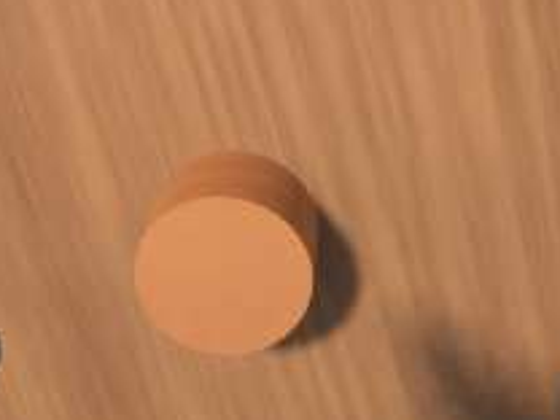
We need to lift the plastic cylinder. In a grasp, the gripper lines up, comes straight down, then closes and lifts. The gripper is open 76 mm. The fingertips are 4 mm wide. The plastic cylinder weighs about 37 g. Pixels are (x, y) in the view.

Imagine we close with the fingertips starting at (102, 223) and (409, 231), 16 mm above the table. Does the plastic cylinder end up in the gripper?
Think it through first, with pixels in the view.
Way in: clear.
The fingers overlap it by 13 mm from their tips.
Width at the pads: 42 mm
Once gripped, the pads press on it about 10° from head-on.
Weight: about 37 g
Center of mass: (230, 251), 8 mm horizontally from the middle of where it's gripped
The pads can hold that.
Answer: Yes.
